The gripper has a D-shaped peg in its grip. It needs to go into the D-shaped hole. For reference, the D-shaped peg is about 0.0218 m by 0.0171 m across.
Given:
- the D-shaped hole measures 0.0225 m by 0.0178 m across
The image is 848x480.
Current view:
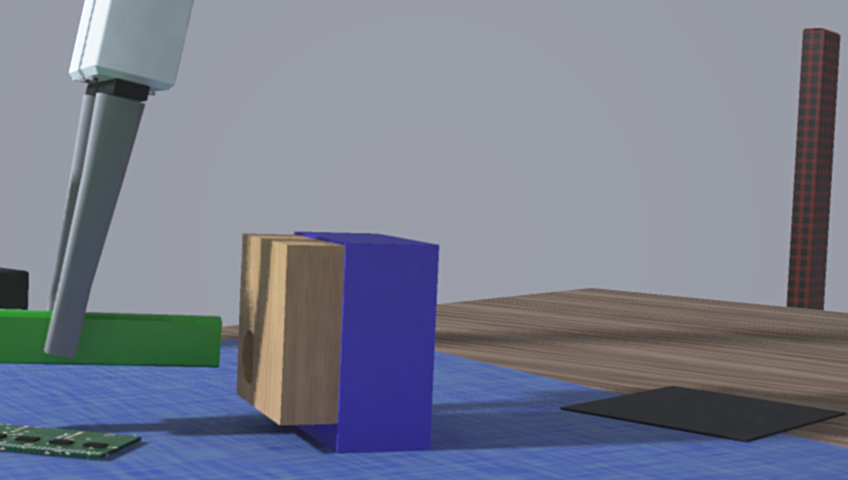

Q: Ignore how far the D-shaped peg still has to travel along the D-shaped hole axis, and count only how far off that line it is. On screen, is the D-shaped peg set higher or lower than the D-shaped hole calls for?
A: higher
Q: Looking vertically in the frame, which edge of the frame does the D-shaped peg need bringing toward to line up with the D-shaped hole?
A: The bottom edge
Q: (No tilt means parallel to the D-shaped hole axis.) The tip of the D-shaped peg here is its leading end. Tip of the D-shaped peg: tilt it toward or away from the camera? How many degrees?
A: Away, 3°
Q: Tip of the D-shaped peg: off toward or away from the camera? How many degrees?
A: Toward, 3°
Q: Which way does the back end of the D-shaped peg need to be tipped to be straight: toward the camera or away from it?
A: The back end needs to be tipped toward the camera.
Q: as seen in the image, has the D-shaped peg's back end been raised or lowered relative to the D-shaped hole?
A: it's been raised.
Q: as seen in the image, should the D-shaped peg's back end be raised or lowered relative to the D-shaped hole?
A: it should be lowered.
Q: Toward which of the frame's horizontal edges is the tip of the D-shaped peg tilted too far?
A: Toward the bottom edge
